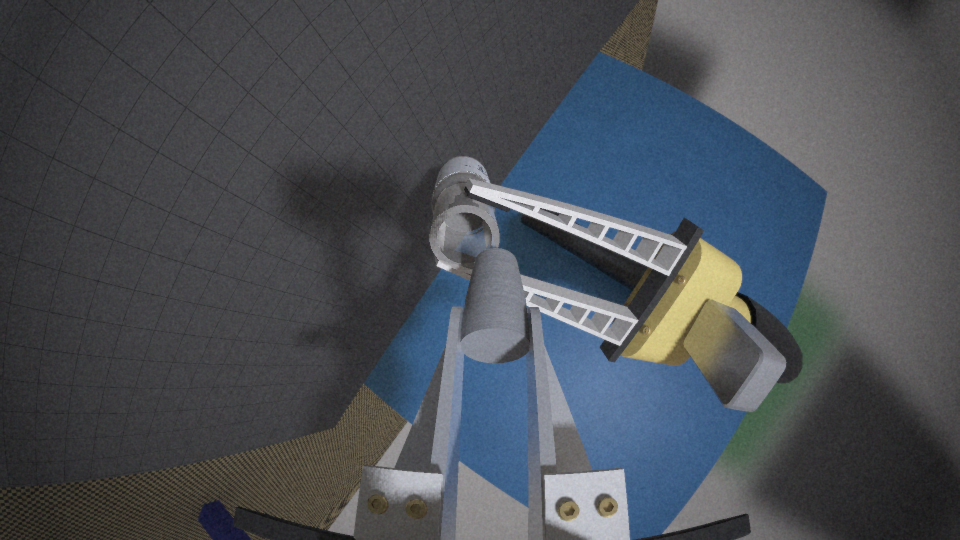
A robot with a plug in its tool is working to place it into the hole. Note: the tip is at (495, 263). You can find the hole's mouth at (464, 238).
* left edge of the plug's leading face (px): (474, 264)
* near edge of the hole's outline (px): (460, 212)
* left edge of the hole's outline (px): (437, 242)
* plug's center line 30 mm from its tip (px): (495, 337)
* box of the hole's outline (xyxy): [437, 212, 491, 263]
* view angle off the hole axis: 21.7°
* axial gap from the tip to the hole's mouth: 10 mm
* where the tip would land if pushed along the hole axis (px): (493, 251)
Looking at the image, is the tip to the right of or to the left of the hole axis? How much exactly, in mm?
right, 10 mm
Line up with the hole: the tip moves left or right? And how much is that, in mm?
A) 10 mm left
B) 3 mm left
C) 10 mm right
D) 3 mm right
A
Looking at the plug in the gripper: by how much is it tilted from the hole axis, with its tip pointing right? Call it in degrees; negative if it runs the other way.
6.9
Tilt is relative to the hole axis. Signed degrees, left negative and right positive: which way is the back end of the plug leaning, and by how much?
-6.9°
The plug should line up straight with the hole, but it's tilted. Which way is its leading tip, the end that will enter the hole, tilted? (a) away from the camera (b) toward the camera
b
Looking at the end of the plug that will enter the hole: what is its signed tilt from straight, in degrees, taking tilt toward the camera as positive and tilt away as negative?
20.8°
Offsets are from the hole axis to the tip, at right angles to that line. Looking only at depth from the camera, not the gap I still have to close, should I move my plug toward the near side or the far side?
Toward the near side.
